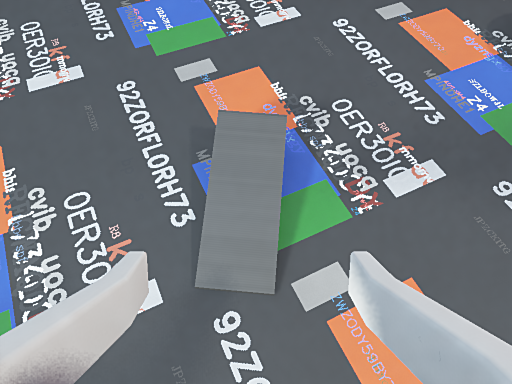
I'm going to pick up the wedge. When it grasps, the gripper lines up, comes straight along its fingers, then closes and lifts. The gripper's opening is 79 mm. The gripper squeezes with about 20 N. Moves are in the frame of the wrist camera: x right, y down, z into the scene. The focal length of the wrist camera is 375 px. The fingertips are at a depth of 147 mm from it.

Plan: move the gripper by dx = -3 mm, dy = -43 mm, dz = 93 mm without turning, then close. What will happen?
The fingers miss it, and close on air.

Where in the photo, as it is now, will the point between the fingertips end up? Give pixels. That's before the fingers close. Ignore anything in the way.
(246, 174)

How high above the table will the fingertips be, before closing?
31 mm
